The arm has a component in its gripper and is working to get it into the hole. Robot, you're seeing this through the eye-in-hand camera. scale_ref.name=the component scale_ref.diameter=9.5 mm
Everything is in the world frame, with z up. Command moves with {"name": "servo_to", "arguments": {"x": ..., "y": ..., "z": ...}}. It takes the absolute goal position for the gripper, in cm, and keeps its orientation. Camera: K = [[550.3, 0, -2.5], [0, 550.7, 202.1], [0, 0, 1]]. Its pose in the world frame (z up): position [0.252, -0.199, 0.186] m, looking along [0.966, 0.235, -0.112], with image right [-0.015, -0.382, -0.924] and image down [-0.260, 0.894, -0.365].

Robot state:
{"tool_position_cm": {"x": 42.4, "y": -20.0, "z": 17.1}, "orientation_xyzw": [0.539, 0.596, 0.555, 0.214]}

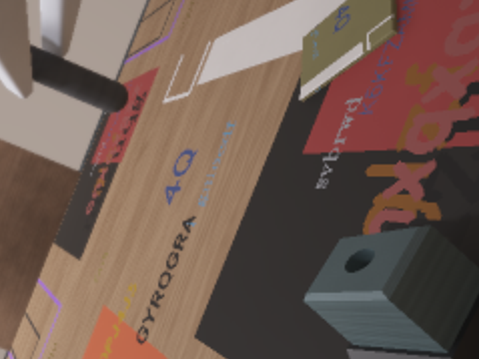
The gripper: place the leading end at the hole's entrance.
{"name": "servo_to", "arguments": {"x": 41.4, "y": -18.4, "z": 8.5}}

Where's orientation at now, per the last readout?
[0.539, 0.596, 0.555, 0.214]
